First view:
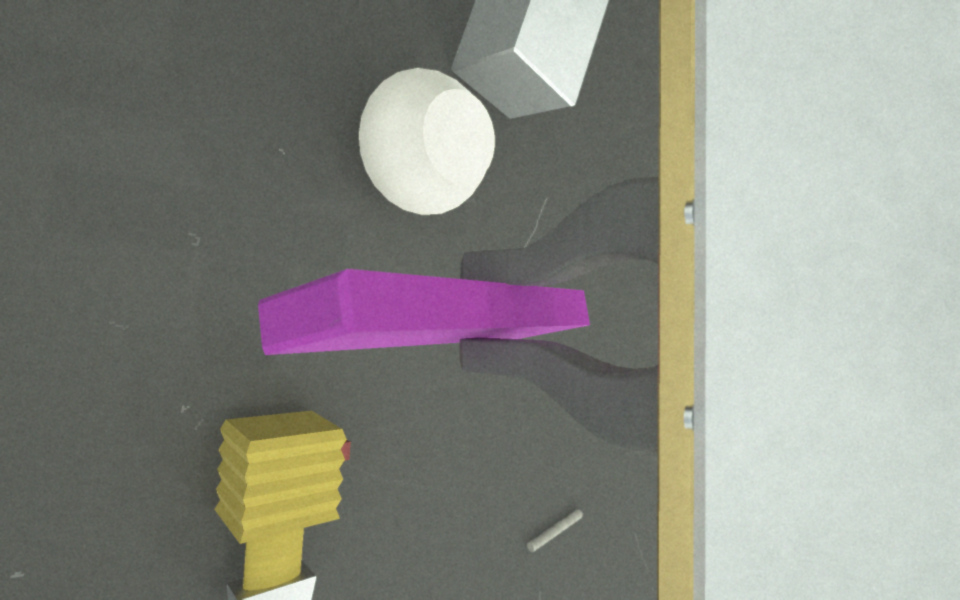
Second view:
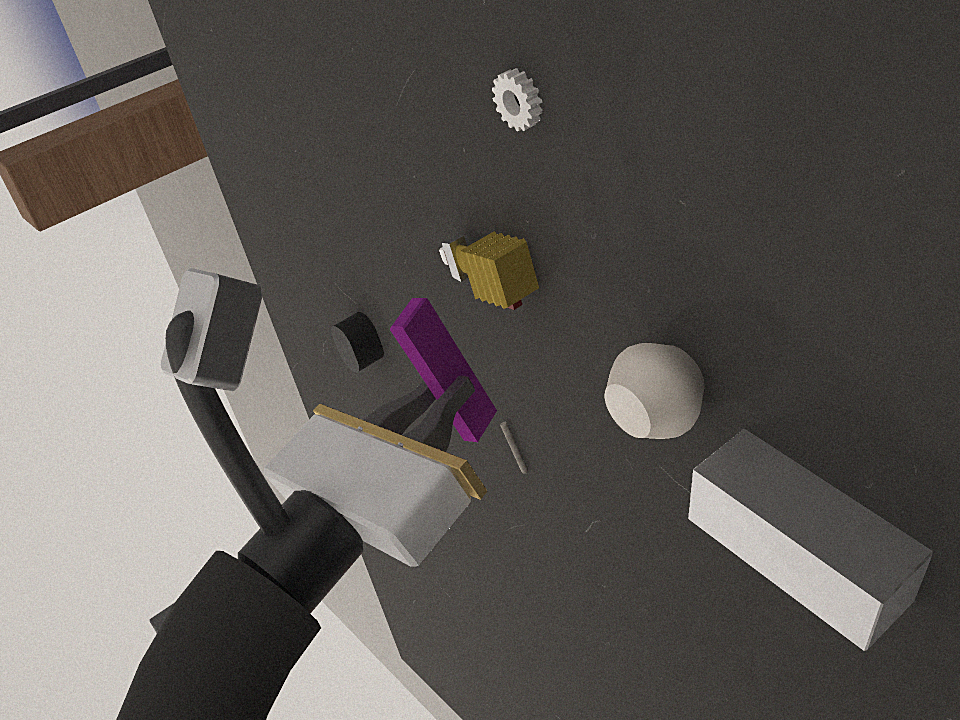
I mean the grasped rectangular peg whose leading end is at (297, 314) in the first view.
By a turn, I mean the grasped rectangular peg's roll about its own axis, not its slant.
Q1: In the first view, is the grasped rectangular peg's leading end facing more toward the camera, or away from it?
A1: Toward

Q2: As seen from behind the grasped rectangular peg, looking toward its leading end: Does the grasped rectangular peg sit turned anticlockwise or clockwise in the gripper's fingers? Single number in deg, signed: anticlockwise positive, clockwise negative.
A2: -11

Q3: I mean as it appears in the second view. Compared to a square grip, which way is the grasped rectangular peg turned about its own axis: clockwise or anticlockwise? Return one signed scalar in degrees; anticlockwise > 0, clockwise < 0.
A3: 11
